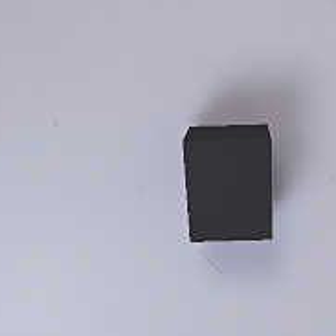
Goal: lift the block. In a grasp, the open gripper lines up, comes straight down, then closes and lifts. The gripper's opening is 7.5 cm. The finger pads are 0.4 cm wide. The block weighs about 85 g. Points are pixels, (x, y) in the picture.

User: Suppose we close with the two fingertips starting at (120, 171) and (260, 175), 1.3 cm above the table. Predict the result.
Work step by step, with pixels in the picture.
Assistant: Way in: a finger hits the block at (271, 186).
Answer: A finger hits the block on the way in.
